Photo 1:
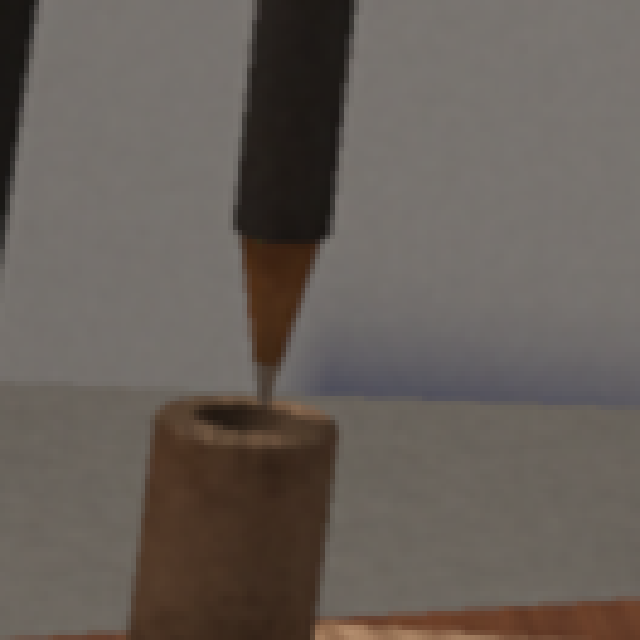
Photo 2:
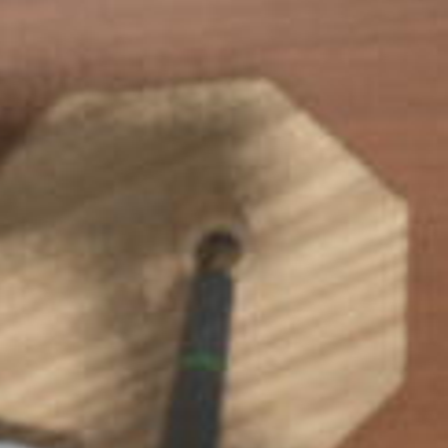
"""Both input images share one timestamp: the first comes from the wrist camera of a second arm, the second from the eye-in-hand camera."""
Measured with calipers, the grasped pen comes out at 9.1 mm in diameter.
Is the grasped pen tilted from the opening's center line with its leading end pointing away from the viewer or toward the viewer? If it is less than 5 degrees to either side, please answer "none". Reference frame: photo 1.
Away
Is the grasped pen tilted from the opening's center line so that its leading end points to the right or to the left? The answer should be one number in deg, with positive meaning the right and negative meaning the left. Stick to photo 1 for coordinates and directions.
1
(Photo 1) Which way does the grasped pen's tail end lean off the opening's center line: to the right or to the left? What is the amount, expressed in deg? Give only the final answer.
Left, 1 degree
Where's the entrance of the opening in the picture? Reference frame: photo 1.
(248, 417)
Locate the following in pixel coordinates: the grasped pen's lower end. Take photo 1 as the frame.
(263, 403)
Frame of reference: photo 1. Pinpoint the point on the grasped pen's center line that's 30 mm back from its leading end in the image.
(297, 82)
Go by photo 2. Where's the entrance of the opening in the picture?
(217, 252)
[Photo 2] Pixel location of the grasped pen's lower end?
(217, 260)
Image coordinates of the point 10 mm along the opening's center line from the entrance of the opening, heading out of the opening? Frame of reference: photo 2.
(222, 268)
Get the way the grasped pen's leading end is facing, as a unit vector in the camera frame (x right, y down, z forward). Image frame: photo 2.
[0.18, -0.38, 0.91]
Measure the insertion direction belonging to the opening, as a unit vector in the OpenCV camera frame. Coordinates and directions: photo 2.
[0.04, -0.39, 0.92]
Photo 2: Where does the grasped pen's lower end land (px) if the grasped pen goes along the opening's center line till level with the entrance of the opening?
(216, 258)
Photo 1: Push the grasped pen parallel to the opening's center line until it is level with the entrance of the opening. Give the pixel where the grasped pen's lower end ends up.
(261, 419)
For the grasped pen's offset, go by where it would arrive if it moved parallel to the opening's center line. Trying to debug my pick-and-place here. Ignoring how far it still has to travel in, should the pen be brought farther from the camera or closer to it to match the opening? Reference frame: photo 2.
Closer
